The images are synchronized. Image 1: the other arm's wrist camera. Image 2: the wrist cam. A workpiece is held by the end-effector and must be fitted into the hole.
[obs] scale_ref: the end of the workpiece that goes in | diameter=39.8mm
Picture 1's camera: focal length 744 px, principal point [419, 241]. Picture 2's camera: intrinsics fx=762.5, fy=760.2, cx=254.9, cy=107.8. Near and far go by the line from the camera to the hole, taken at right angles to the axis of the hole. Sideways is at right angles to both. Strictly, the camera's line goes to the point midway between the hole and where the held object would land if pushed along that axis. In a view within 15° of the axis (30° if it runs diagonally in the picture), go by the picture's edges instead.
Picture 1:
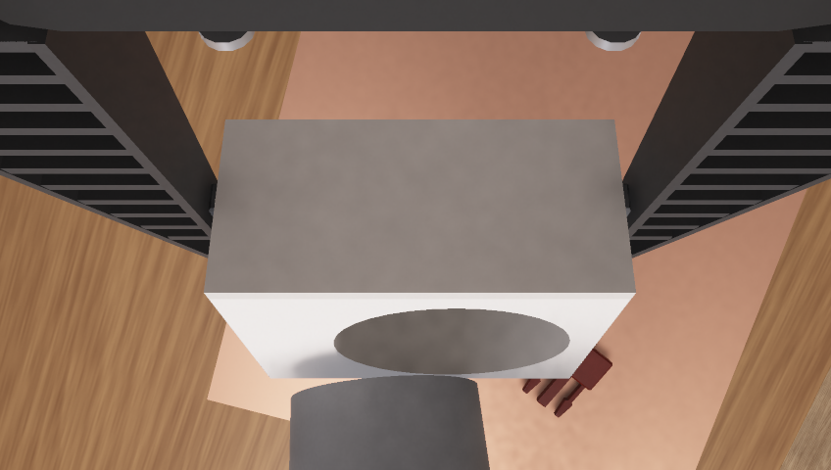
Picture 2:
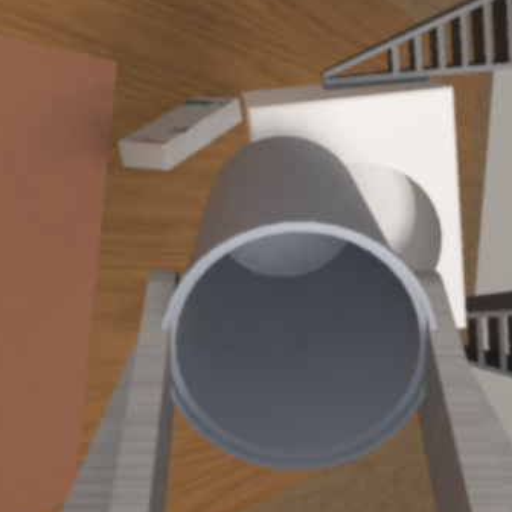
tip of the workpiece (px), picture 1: [385, 393]
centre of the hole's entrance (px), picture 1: [451, 346]
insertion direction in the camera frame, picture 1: [0.00, -0.91, 0.41]
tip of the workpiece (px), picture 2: [283, 208]
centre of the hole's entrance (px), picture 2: [360, 243]
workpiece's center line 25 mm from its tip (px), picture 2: [287, 248]
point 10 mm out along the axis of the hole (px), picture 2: [368, 256]
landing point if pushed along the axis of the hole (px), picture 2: [281, 204]
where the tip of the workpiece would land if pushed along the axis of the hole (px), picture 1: [385, 372]
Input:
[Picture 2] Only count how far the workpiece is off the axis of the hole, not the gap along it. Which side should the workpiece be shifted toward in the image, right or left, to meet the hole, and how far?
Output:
Right, 15 mm
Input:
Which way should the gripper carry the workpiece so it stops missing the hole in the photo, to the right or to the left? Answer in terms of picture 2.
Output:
It should carry it to the right.
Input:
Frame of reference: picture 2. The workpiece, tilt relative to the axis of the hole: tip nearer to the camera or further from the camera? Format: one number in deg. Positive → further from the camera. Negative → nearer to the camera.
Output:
-3
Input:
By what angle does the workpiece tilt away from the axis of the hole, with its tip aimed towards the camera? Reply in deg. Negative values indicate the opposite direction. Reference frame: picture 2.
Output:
3
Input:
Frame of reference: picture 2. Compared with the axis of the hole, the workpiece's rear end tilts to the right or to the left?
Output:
left
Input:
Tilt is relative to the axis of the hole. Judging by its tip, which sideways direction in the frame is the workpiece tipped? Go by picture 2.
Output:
Right
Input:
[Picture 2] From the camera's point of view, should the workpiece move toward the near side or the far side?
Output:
Toward the far side.
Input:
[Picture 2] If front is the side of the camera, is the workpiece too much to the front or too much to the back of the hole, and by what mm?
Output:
Too much to the front, 20 mm.
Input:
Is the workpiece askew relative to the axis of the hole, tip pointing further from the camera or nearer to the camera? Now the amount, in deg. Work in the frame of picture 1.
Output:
4 degrees nearer
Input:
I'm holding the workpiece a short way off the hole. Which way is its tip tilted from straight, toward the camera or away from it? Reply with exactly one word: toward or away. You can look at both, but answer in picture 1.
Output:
toward
